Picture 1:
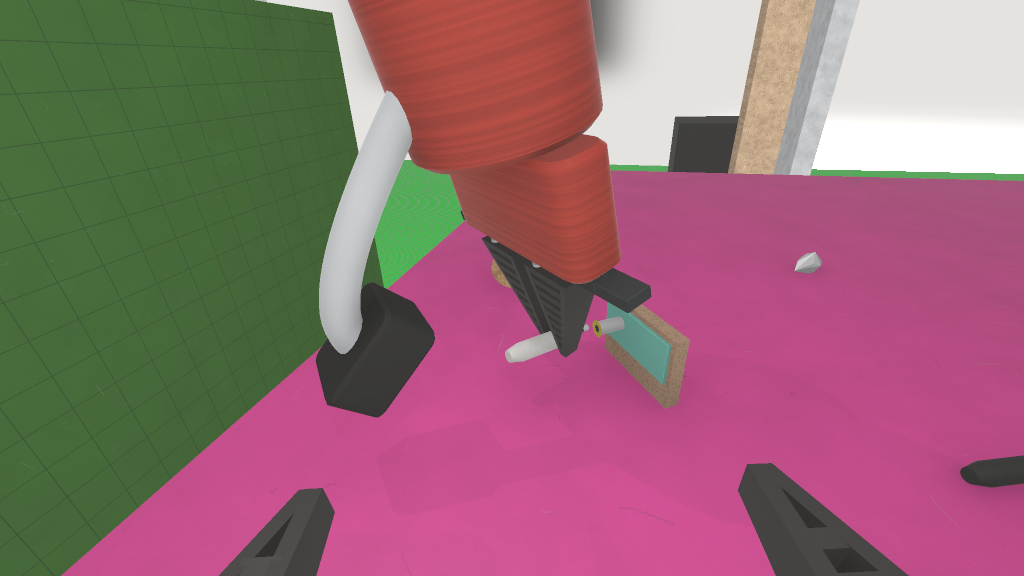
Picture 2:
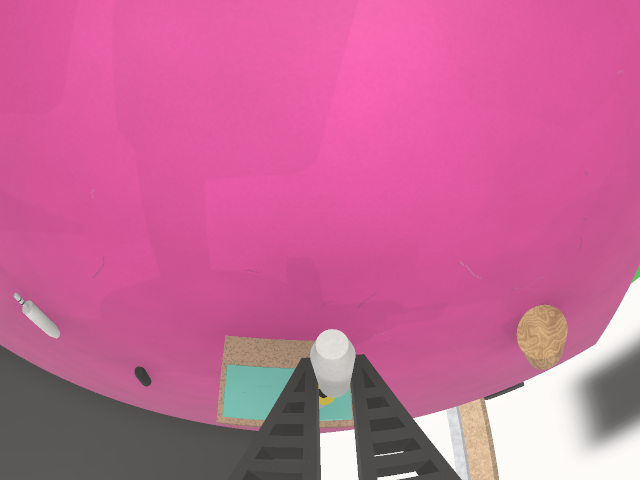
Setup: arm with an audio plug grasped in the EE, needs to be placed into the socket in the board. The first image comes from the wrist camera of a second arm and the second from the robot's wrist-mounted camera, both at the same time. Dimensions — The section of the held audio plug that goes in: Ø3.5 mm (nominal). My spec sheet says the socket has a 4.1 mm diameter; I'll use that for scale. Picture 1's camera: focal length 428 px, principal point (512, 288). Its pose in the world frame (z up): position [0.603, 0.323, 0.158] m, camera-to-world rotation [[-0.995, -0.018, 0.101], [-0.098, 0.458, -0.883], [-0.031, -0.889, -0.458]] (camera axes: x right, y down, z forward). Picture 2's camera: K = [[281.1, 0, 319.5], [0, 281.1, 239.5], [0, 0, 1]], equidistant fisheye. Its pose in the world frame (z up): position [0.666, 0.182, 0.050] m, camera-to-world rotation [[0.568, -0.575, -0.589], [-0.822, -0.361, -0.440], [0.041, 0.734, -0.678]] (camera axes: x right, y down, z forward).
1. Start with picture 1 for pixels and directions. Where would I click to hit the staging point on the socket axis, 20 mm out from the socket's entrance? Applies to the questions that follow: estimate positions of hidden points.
(564, 336)
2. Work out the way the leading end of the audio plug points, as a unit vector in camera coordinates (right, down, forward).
[0.84, -0.24, 0.48]
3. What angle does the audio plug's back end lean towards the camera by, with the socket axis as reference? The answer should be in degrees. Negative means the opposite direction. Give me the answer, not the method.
10.5
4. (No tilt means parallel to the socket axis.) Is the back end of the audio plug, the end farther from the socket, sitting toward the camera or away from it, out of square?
Toward the camera
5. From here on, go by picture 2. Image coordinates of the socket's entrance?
(323, 392)
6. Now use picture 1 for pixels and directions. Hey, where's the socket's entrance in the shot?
(597, 328)
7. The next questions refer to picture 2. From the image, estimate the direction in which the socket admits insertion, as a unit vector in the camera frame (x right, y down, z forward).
[-0.15, 0.68, 0.72]
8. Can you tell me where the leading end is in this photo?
(334, 390)
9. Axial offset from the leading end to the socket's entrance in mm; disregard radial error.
4.1 mm
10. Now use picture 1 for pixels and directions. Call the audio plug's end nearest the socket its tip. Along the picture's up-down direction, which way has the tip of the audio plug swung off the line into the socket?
Upward
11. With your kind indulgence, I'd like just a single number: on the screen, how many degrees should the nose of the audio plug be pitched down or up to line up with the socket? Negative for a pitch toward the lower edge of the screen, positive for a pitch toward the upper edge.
-5.5°
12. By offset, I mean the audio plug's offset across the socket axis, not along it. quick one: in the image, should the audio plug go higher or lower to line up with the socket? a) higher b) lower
b
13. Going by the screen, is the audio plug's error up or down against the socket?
The error is up on the screen.
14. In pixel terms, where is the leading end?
(587, 327)
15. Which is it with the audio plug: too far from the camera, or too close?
Too far from the camera, 2.7 mm.
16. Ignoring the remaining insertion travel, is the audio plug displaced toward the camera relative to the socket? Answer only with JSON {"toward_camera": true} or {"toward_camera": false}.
{"toward_camera": false}
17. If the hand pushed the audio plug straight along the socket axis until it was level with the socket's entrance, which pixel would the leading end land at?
(593, 325)
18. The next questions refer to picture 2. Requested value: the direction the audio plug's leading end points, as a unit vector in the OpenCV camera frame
[0.06, 0.65, 0.76]
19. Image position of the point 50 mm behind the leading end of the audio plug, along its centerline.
(332, 346)
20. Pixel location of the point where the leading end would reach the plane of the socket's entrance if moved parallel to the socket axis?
(332, 392)
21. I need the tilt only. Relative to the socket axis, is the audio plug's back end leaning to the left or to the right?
Left
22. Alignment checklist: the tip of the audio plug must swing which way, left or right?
left
